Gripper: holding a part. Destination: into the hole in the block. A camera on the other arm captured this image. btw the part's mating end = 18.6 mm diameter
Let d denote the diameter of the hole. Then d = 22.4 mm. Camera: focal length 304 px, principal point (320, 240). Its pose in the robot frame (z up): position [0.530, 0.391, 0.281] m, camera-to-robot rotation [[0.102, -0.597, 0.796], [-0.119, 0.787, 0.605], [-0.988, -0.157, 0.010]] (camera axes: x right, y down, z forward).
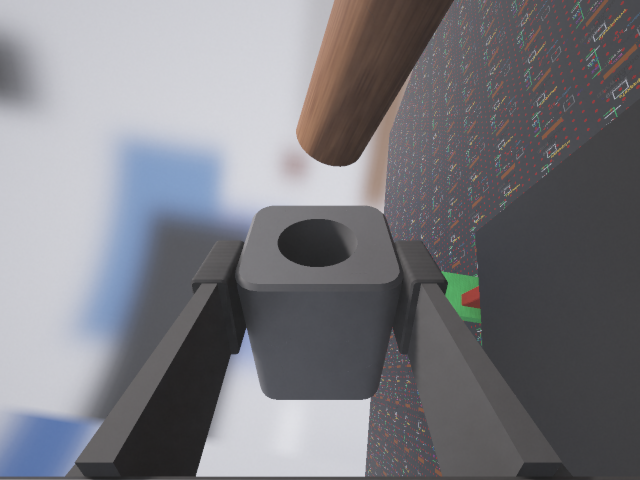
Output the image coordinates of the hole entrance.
(317, 240)

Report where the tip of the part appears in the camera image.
(330, 138)

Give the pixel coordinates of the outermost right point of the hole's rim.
(357, 240)

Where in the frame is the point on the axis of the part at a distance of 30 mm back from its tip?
(383, 18)

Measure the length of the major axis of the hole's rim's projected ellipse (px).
80 px

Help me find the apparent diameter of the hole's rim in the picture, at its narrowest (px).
48 px

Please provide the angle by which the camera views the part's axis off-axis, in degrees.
48.9°

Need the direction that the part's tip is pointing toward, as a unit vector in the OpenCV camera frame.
[-0.29, 0.44, 0.85]

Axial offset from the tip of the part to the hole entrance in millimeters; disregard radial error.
24.6 mm

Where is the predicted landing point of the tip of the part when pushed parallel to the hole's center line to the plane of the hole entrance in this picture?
(328, 217)

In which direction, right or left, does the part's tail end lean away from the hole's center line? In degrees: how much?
Right, 17.2°

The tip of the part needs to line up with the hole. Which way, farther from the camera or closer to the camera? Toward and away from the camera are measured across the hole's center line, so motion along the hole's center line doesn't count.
Closer

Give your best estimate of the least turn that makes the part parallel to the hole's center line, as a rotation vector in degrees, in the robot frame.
[-20, 3, 23]

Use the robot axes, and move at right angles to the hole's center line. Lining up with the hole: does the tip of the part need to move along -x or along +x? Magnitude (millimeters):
-x, 12.4 mm

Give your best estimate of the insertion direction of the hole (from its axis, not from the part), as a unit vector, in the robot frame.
[0.00, 0.99, -0.12]

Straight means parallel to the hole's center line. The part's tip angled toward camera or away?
away

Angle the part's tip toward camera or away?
toward
